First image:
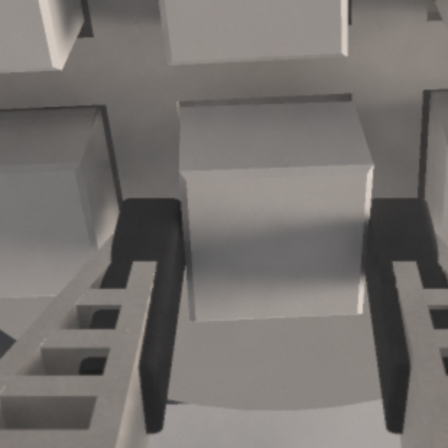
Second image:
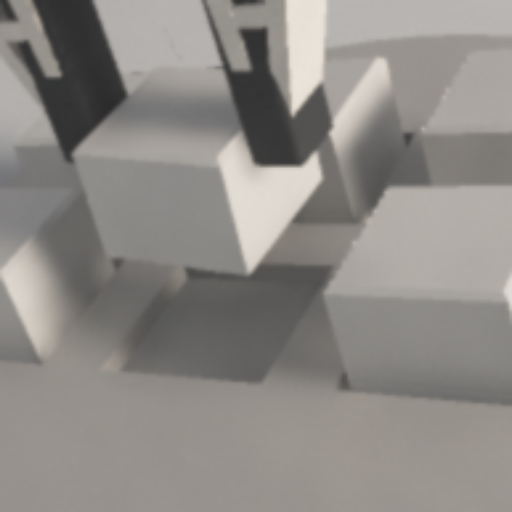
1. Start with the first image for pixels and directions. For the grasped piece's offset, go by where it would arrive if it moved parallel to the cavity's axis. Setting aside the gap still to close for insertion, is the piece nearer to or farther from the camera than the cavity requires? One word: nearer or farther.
nearer
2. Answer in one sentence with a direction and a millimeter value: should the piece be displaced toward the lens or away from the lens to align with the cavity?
It should be displaced 7.6 mm away from the lens.
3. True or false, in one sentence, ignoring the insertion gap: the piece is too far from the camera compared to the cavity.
False, it is not too far from the camera.
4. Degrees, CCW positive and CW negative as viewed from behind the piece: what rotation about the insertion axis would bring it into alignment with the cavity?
3°
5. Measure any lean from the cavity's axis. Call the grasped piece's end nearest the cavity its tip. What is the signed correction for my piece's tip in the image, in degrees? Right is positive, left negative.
4°
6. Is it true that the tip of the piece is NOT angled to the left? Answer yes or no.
no
